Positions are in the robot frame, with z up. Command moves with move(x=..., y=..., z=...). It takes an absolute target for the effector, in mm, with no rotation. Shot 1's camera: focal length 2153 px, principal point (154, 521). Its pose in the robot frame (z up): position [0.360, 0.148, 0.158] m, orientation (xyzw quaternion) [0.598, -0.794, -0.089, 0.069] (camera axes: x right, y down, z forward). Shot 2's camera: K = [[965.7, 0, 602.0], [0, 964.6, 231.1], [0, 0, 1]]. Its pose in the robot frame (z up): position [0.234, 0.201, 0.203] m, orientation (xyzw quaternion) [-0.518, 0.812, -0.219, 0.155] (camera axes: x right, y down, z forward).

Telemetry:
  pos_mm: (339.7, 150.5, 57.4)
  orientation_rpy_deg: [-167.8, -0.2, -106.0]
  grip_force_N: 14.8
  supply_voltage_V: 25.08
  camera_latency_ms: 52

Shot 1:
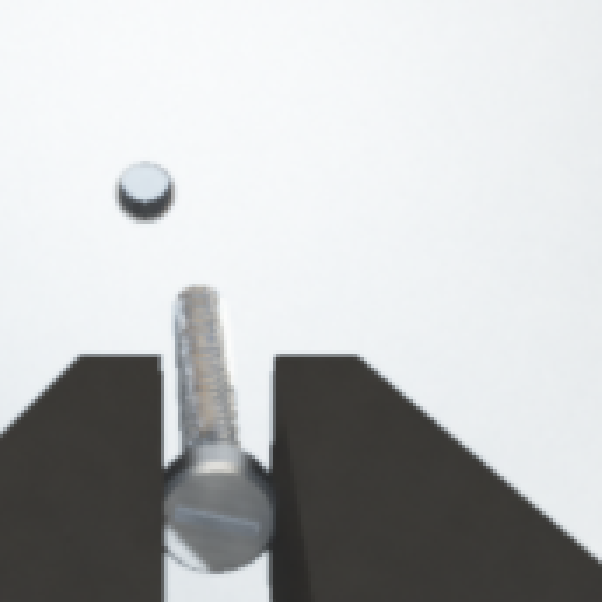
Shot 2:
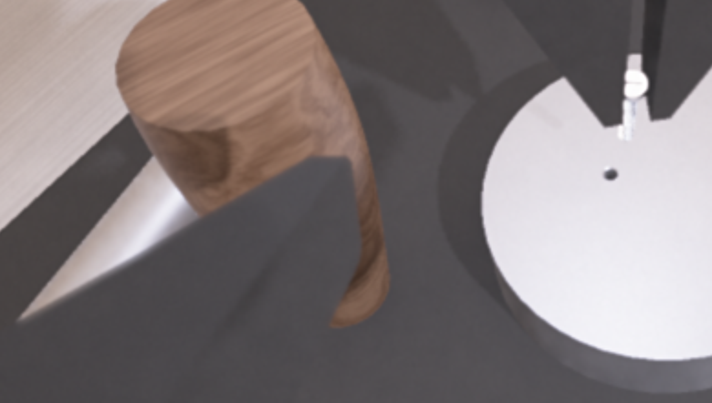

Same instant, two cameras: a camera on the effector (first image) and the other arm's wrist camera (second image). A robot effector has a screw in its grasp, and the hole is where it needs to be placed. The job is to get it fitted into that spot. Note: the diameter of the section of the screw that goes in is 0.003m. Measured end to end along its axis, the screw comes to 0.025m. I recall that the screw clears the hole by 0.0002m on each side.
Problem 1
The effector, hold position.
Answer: move(x=339.7, y=150.5, z=57.4)
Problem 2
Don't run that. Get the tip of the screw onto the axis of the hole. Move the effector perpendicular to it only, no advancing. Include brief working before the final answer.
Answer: Now at (339.7, 150.5, 57.4)
Move by (5.4, 1.6, 0.0)
x: 339.7 + 5.4 = 345.1
y: 150.5 + 1.6 = 152.1
z: 57.4 + 0.0 = 57.4
Answer: move(x=345.1, y=152.1, z=57.4)
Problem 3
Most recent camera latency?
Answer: 52 ms
